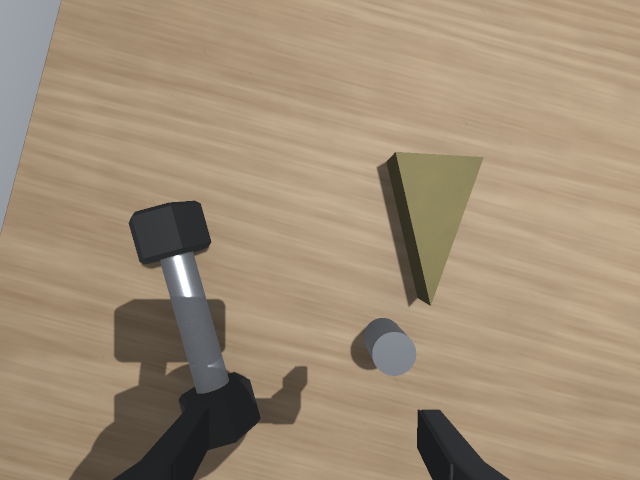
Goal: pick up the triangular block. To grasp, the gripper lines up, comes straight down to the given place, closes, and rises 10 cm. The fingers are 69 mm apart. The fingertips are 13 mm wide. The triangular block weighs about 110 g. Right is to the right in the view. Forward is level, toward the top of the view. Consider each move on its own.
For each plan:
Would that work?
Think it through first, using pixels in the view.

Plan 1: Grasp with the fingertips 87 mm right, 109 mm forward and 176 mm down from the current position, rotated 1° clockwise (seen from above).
Open fingertips: [382, 176] and [470, 179]
Their height above the table: 9 mm
Way in: clear.
The fingers overlap it by 28 mm from their tips.
Width at the pads: 59 mm
Once gripped, the pads press on it about 15° from head-on.
Weight: about 110 g
Center of mass: [429, 207], 24 mm horizontally from the middle of where it's gripped
The pads can hold that.
Answer: Yes

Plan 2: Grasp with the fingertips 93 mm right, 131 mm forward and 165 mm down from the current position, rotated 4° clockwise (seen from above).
Open fingertips: [392, 142] and [484, 150]
Their height above the table: 21 mm
Way in: clear.
Between the pads: nothing. They close 2 mm to the side of it.
Answer: No
